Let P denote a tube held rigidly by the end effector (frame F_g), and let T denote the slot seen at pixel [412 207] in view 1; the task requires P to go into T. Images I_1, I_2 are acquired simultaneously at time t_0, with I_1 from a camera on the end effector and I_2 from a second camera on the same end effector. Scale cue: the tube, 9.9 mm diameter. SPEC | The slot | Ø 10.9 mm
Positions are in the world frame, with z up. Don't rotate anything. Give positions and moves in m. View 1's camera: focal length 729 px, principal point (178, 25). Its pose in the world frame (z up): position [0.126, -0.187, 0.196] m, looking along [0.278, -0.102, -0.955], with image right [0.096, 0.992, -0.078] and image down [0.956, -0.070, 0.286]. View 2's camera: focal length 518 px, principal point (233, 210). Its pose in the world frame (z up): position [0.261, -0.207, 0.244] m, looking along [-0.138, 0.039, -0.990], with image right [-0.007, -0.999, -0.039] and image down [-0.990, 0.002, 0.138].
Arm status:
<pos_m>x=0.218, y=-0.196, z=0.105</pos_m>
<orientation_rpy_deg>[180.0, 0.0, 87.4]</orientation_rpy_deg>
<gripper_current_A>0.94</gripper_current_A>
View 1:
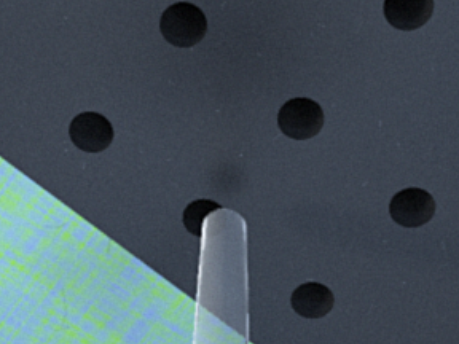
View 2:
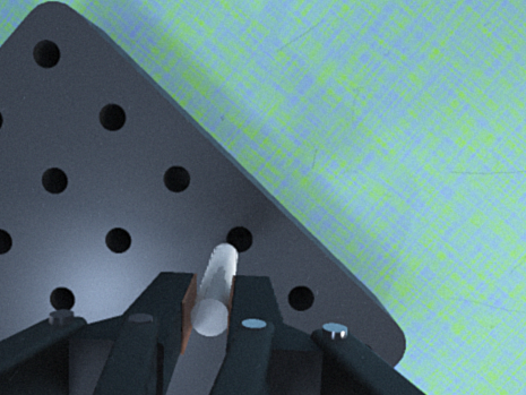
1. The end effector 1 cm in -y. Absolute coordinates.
x=0.218, y=-0.206, z=0.105
